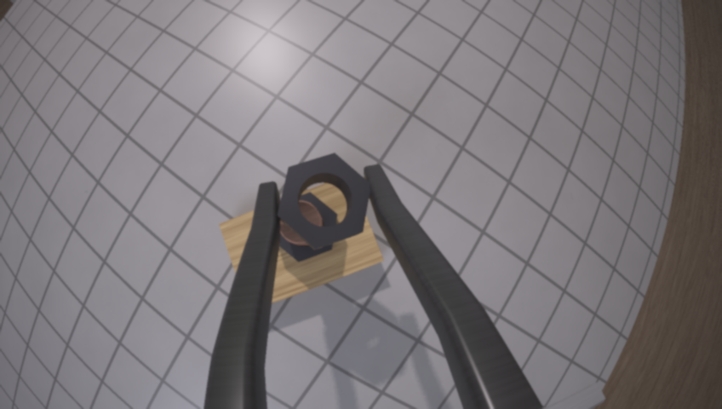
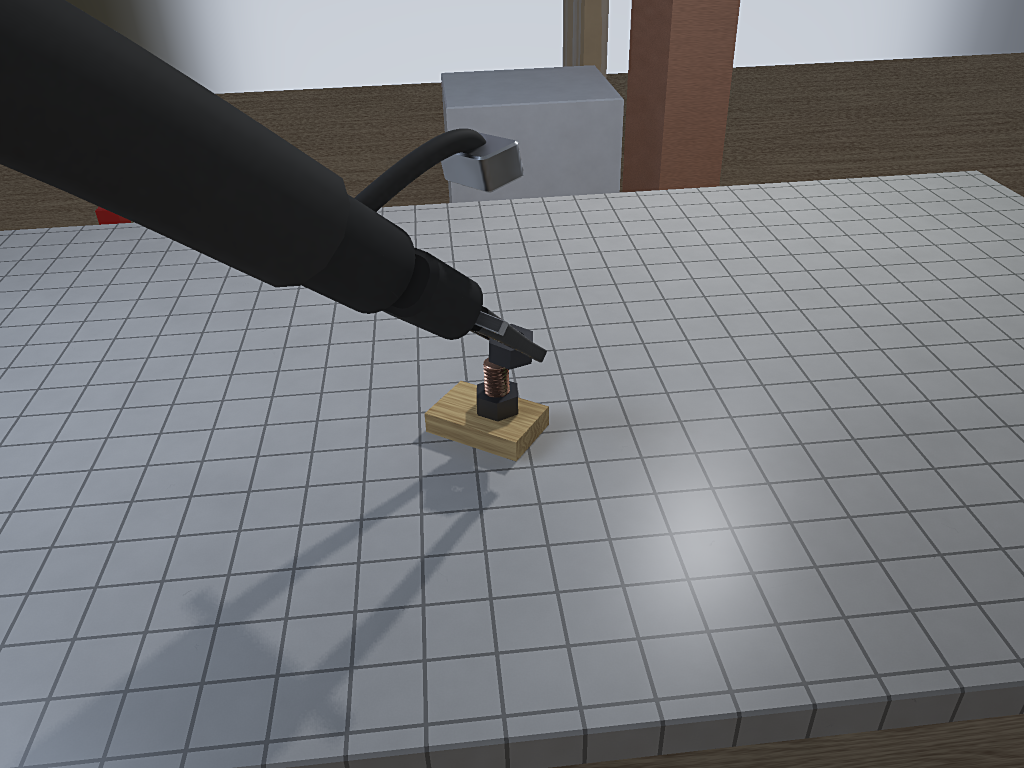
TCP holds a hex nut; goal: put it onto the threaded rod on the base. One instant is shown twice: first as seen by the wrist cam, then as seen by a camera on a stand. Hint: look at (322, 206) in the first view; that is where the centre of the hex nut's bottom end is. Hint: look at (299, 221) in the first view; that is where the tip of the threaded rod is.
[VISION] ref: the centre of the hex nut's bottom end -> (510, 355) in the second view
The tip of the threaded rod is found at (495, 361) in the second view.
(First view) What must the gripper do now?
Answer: Tilt the hex nut's back end 4.9° to the left, pivoting on its leading end. Move the hex nut 10.5 mm to the left and 5.8 mm toward the bottom of the picture. Then slide it straight on.
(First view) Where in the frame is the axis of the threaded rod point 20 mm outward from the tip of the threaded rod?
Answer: (294, 216)
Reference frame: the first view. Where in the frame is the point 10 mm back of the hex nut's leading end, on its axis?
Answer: (324, 202)
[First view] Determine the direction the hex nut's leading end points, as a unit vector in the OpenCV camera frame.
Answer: [-0.17, 0.16, 0.97]
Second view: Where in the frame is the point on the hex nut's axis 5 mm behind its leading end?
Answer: (510, 350)
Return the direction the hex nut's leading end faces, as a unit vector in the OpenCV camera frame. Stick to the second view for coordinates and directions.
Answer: [-0.04, 0.81, 0.59]
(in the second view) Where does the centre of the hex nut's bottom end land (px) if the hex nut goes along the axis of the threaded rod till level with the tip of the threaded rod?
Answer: (510, 364)
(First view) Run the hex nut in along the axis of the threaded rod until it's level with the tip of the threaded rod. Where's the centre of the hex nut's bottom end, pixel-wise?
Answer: (323, 209)
